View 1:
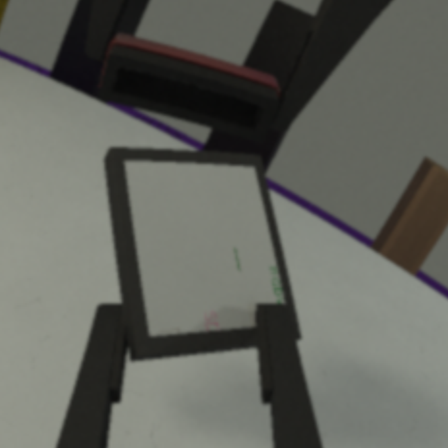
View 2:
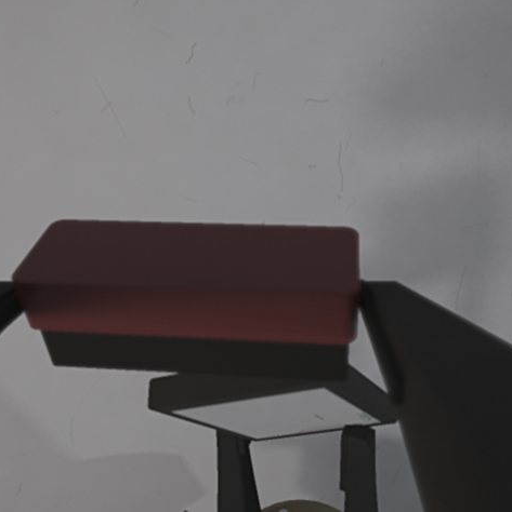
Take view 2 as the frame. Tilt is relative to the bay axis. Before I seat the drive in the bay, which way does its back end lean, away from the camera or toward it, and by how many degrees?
Away from the camera, by 23 degrees.
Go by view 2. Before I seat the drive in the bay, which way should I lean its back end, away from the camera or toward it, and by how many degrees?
Toward the camera, by 23 degrees.
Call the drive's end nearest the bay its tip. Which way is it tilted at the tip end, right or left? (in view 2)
left
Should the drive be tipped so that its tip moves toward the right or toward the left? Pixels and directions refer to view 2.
Its tip should move toward the right.
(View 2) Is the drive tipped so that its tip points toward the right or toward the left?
Its tip points toward the left.
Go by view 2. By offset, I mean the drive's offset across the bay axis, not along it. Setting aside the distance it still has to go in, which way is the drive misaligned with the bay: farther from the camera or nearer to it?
Farther
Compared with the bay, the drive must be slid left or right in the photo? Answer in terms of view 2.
Left
